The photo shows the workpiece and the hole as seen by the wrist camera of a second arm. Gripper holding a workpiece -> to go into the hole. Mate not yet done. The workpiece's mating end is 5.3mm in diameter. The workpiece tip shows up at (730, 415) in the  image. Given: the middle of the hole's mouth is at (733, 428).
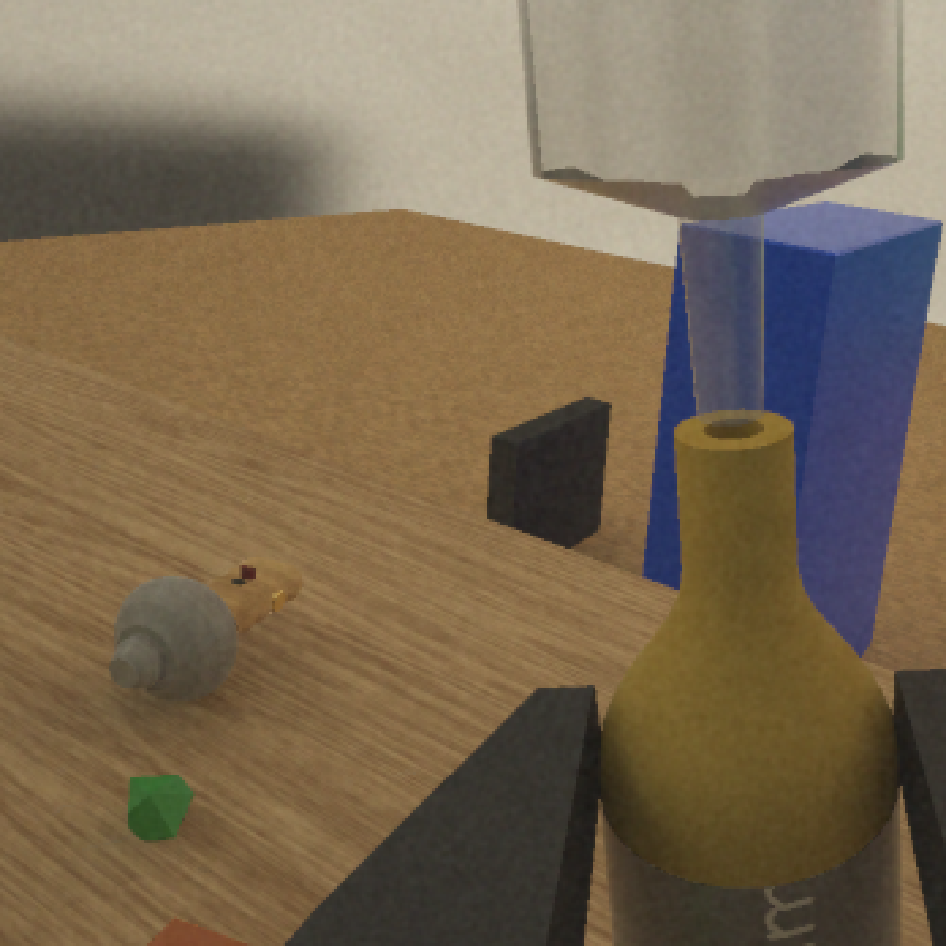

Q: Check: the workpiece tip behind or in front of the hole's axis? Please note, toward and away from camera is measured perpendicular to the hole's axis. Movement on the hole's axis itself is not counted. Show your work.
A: Leading end at (730, 415), hole at (733, 428)
Gap along the axis ≈ 9.6 mm
Pushed straight in, it lands at (736, 554)
Its miss has a component of 122.5 px toward the viewer
Scale that way ≈ 4.91 px/mm
Offset = 122.5 / 4.91 = 24.9 mm
Answer: in front
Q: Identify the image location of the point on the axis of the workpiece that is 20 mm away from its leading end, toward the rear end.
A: (715, 93)
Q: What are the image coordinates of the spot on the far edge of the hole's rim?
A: (733, 418)
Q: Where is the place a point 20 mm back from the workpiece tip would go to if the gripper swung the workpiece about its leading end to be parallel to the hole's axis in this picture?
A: (715, 93)
